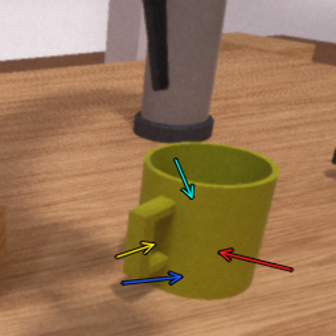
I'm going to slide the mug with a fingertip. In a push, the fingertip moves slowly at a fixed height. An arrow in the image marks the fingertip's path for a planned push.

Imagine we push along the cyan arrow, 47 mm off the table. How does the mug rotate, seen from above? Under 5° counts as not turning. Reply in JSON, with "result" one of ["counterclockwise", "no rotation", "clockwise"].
{"result": "no rotation"}
